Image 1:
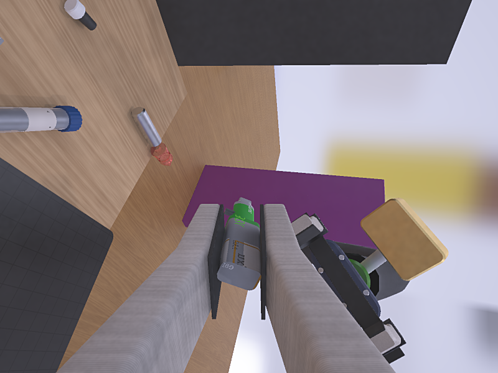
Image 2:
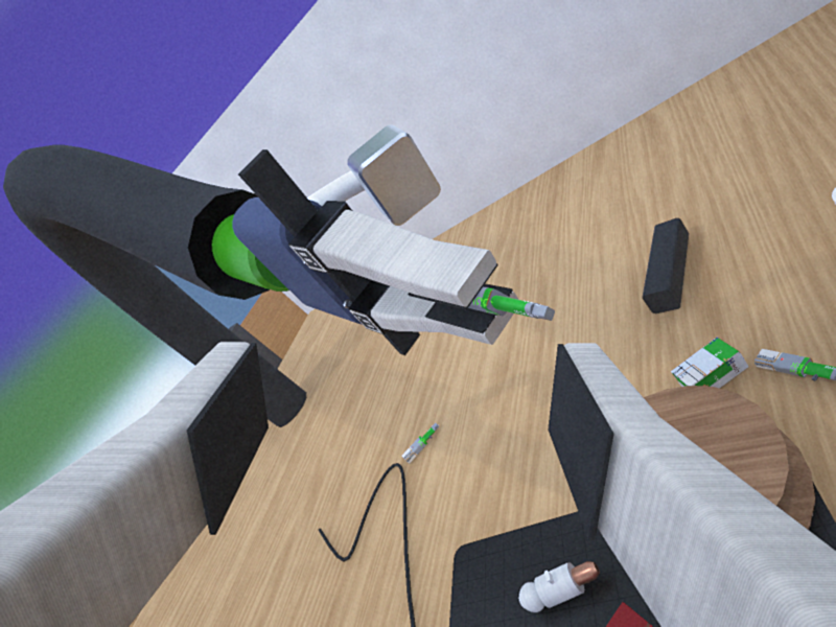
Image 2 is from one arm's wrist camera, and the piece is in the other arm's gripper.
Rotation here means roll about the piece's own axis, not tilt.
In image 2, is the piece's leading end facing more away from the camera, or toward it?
toward
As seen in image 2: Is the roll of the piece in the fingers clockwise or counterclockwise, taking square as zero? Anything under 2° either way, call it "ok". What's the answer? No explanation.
counterclockwise
